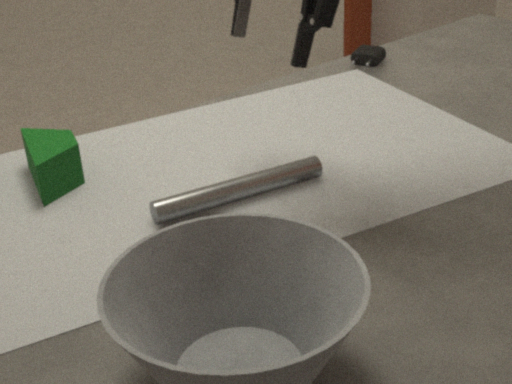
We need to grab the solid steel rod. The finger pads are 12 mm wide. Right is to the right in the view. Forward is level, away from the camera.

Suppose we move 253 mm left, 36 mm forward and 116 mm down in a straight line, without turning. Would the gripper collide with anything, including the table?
Yes
